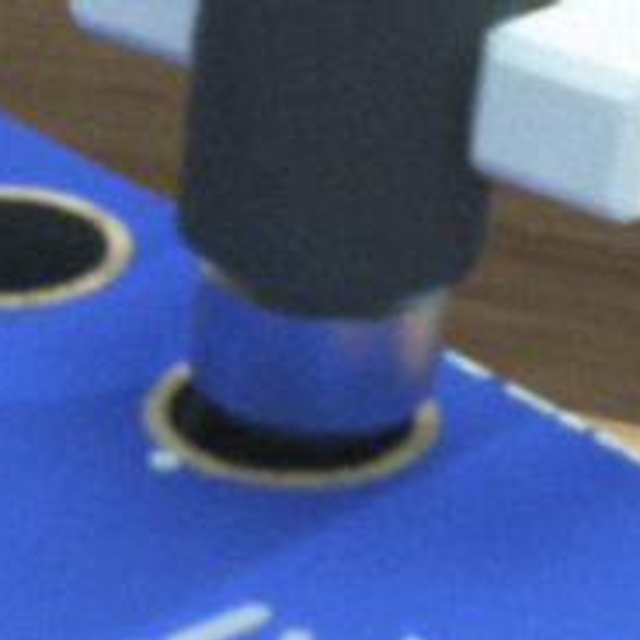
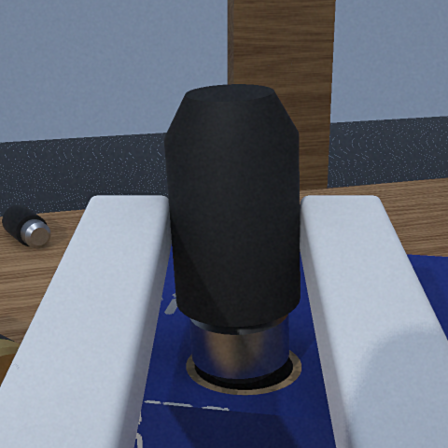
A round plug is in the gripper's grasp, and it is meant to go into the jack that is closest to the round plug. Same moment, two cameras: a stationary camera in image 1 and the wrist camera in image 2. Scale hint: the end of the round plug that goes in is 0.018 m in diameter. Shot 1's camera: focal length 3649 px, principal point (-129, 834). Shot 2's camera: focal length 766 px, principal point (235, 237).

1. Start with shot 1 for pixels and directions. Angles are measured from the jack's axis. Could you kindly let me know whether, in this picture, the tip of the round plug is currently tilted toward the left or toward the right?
The tip is tilted toward the left.

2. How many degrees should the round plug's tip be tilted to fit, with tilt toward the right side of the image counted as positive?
3.6°

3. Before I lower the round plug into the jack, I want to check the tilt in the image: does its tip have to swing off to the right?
Yes

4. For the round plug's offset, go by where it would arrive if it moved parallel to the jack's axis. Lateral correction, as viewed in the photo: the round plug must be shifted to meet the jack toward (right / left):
Left

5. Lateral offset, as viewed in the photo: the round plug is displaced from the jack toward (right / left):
Right
